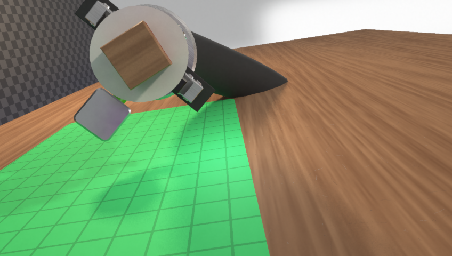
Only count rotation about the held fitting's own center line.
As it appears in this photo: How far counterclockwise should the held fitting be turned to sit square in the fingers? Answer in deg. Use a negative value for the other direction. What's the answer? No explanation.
18
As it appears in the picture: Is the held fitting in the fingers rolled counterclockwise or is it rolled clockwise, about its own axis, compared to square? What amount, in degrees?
clockwise, 18°
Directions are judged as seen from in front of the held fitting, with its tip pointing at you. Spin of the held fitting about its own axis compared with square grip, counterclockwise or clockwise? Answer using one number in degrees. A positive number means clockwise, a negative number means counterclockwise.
18
